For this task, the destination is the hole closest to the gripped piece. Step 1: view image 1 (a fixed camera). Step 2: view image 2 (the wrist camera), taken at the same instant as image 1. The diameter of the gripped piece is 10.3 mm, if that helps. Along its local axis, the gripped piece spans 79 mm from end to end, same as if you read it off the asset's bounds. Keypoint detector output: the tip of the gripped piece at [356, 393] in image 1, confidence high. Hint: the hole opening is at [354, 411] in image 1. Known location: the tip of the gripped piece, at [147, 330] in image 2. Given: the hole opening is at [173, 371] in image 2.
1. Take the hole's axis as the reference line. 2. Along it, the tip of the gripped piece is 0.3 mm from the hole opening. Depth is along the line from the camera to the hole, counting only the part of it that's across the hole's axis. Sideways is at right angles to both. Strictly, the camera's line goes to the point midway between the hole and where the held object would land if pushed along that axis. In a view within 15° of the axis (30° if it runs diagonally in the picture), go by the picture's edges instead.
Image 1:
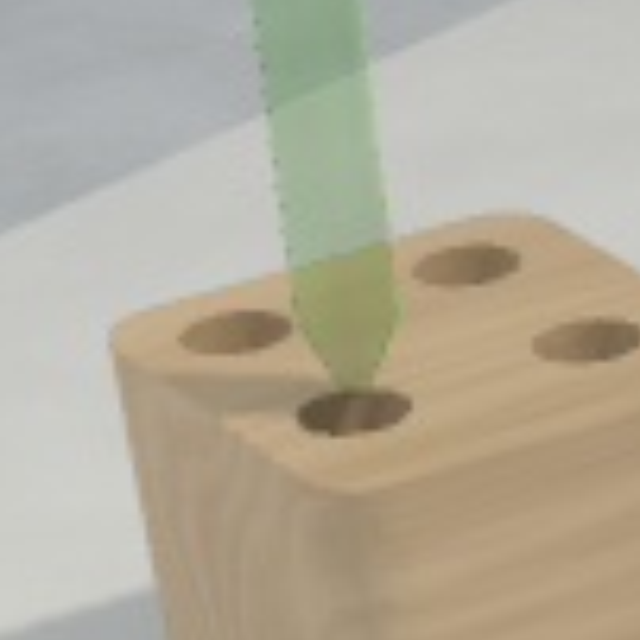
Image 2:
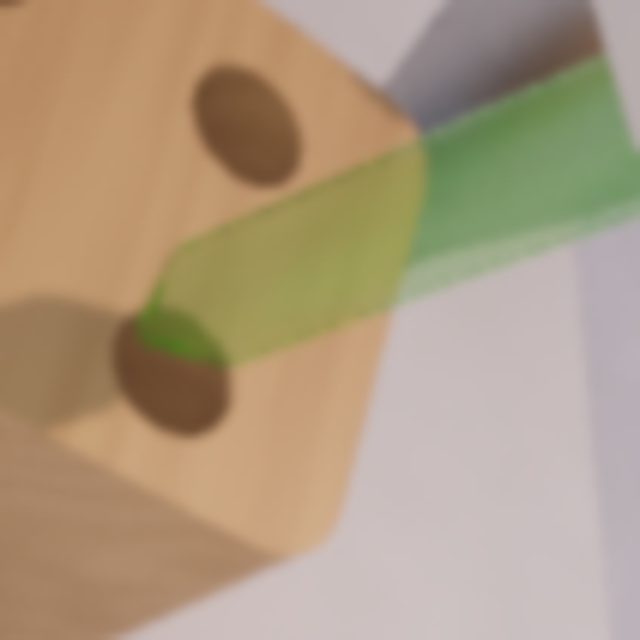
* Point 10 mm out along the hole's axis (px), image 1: [338, 319]
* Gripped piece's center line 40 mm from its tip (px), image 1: [310, 33]
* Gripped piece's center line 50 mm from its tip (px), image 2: [582, 153]
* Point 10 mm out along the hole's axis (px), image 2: [234, 332]
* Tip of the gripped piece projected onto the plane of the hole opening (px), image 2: [145, 331]
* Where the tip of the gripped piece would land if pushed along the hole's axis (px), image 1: [357, 396]
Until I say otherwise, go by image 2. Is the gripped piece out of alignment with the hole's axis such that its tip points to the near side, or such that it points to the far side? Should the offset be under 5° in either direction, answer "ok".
ok
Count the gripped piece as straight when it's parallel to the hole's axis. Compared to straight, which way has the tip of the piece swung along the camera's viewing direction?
Toward the camera
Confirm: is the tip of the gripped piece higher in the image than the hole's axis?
Yes
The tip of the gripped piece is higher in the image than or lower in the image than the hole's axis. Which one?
Higher
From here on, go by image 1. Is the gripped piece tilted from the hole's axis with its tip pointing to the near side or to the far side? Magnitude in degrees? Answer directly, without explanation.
Far side, 7.7°
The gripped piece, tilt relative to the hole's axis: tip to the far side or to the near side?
Far side
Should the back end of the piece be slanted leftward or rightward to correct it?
It should be slanted leftward.
